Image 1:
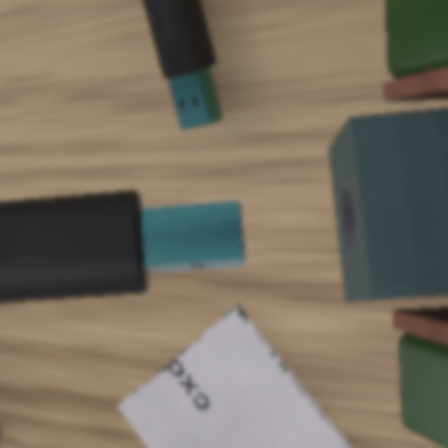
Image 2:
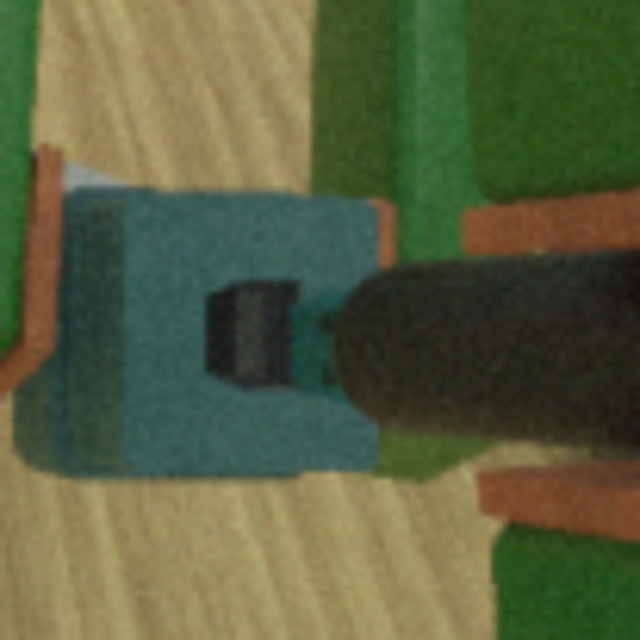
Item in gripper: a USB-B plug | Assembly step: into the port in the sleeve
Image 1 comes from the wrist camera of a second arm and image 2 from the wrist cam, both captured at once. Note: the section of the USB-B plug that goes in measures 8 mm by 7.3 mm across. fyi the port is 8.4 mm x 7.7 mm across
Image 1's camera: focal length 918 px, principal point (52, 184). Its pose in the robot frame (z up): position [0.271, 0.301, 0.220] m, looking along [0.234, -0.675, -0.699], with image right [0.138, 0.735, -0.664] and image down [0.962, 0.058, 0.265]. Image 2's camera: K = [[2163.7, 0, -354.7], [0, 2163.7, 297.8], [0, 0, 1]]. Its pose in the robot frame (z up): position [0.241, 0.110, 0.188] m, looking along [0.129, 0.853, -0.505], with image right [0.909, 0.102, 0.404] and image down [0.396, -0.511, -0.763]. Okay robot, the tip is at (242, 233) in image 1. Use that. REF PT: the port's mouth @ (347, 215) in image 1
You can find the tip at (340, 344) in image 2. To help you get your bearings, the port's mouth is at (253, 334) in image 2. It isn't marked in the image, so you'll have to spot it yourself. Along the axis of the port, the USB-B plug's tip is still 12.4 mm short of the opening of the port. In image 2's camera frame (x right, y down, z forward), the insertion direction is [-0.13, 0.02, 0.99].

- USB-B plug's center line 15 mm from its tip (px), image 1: (119, 242)
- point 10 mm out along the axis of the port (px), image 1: (261, 222)
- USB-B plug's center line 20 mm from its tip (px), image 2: (487, 347)
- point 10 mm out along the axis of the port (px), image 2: (310, 334)
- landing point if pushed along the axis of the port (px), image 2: (266, 343)
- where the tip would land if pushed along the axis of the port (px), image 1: (347, 225)
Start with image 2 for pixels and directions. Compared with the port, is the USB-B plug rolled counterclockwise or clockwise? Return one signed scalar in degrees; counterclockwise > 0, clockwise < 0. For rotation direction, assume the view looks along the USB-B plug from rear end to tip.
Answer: 3
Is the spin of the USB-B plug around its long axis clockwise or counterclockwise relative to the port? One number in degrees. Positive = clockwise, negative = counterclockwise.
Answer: -3
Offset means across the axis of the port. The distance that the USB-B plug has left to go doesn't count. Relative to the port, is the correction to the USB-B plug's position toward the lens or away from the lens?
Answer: Toward the lens
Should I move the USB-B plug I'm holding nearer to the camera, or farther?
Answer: I should move it nearer.
